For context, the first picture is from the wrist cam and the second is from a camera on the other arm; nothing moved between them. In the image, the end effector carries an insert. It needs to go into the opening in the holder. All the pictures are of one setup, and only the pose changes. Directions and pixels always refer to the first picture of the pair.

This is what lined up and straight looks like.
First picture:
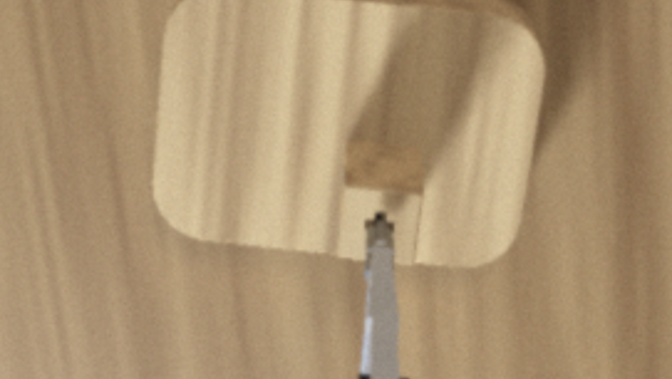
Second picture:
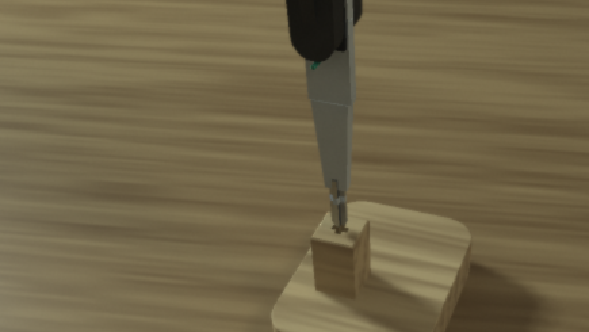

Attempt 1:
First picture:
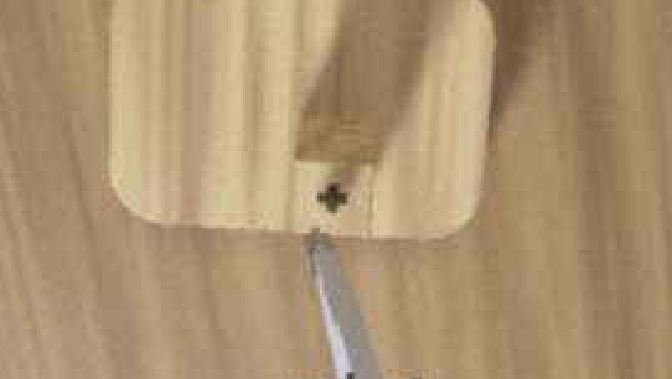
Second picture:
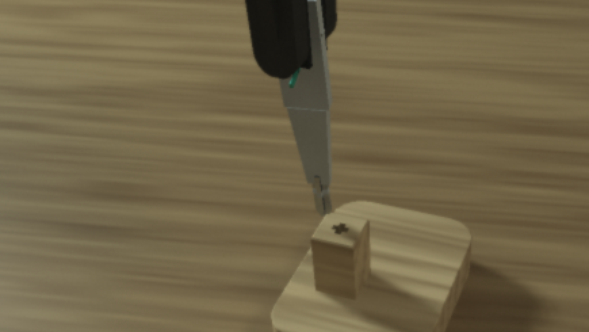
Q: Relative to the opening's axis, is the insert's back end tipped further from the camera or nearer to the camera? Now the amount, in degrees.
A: 2° nearer

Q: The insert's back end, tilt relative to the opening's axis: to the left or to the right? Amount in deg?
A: 10° right

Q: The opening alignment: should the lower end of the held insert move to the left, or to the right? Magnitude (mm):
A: 1.9 mm right

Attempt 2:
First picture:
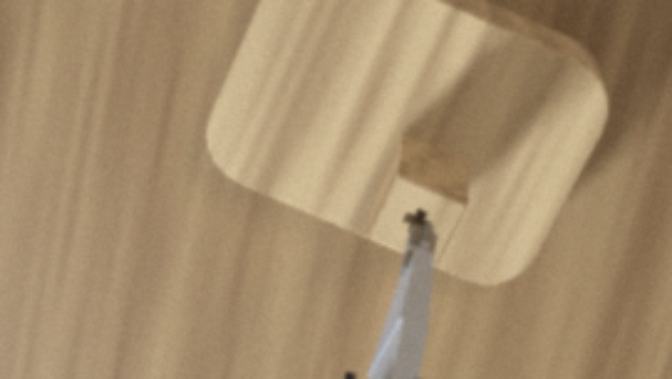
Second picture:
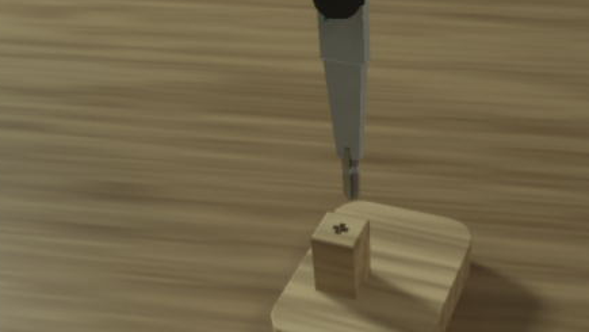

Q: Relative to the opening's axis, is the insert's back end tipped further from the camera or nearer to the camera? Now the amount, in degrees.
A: 0°

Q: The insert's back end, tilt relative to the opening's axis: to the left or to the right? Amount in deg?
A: 4° left

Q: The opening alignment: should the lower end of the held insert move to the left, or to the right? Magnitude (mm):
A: 1.1 mm left

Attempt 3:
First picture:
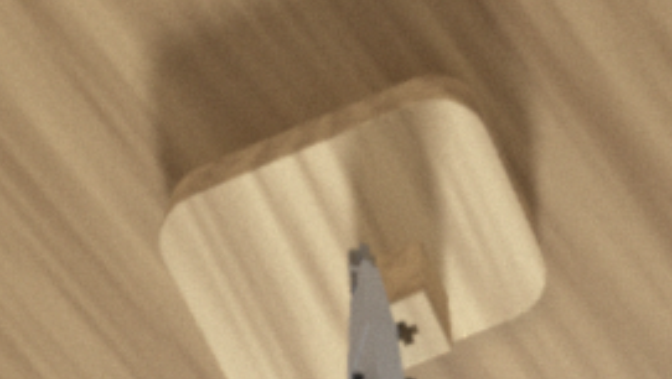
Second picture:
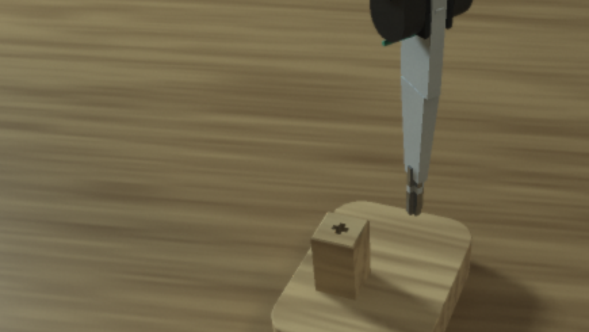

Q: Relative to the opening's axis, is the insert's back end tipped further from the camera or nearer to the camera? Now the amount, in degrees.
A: 4° nearer

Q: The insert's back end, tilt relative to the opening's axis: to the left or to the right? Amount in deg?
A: 3° right

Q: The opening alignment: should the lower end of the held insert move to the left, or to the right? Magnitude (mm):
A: 6.5 mm right
